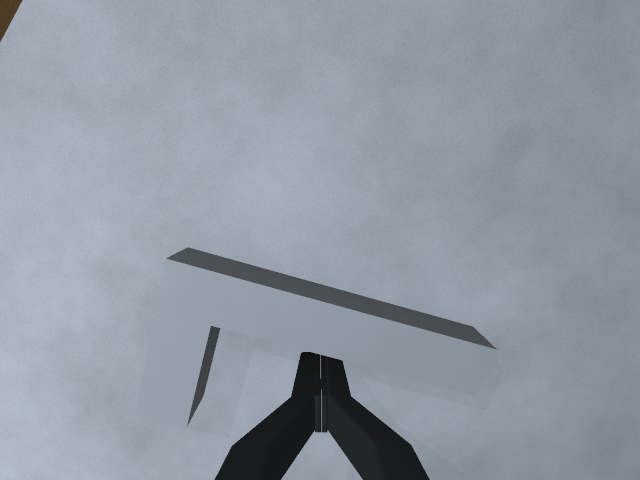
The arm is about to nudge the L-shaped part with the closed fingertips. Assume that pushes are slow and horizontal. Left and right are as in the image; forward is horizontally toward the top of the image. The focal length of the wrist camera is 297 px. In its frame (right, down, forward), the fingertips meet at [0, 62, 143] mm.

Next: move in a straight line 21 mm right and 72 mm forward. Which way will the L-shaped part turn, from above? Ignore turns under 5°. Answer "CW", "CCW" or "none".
CCW

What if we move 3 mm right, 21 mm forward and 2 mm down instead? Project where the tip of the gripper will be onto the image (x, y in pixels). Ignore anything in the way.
[326, 325]

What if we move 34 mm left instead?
[249, 367]
